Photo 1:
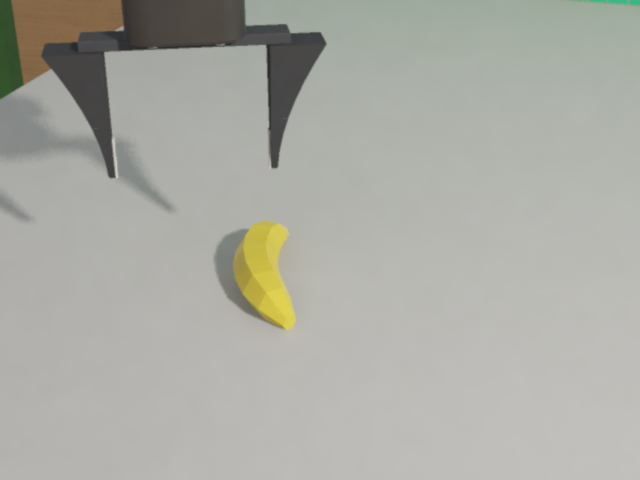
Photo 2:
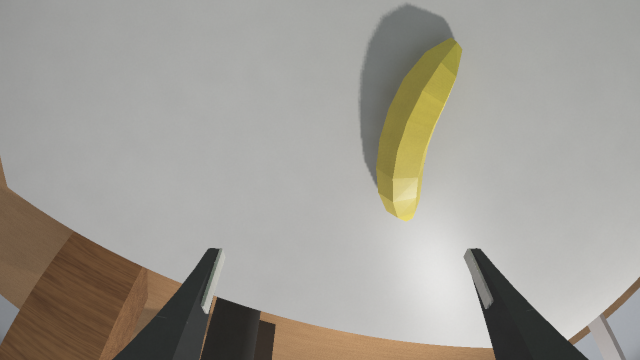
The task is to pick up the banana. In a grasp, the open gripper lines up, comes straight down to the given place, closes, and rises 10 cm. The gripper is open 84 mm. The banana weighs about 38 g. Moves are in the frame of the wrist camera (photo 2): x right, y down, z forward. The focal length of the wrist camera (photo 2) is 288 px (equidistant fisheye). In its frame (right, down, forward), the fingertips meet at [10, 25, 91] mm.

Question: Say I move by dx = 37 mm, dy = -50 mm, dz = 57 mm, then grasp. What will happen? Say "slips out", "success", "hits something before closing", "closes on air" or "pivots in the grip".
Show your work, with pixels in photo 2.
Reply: Open fingertips: [329, 130] and [474, 137]
Their height above the table: 5 mm
Way in: clear.
The fingers overlap it by 19 mm from their tips.
Width at the pads: 27 mm
Once gripped, the pads press on it about 5° from head-on.
Weight: about 38 g
Center of mass: [411, 142], 6 mm horizontally from the middle of where it's gripped
The pads can hold that.
Answer: success
